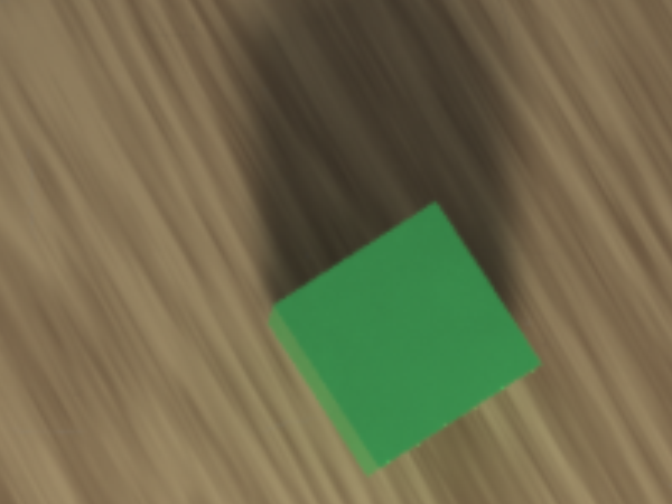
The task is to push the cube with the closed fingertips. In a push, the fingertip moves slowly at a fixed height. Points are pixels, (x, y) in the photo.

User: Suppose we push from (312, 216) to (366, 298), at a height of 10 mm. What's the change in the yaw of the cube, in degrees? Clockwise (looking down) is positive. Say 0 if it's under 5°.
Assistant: 0

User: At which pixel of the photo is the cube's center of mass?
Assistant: (400, 342)

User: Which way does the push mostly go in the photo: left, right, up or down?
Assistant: down
